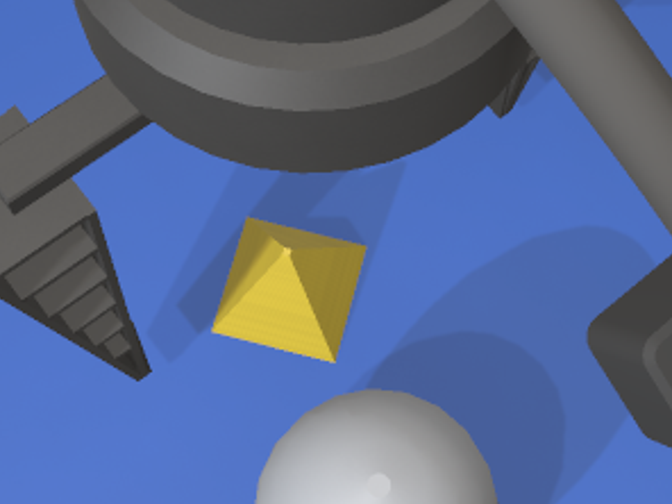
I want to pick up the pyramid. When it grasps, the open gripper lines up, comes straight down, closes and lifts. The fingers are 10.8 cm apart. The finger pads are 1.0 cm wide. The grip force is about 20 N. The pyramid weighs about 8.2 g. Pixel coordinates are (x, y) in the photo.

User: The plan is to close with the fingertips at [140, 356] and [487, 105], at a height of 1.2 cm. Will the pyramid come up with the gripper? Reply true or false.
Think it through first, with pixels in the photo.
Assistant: Way in: clear.
The fingers overlap it by 1.4 cm from their tips.
They meet a corner or a slope.
That's too steep for friction to hold.
Answer: false
